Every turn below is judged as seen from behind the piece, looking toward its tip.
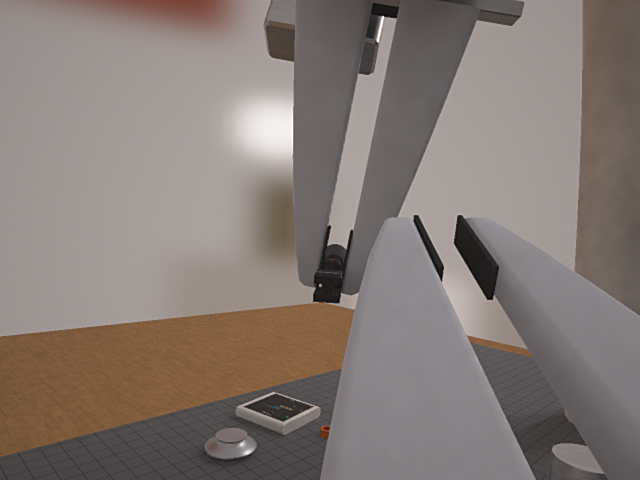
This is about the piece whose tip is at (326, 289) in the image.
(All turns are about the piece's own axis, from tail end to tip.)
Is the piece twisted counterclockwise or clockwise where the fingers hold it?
Clockwise
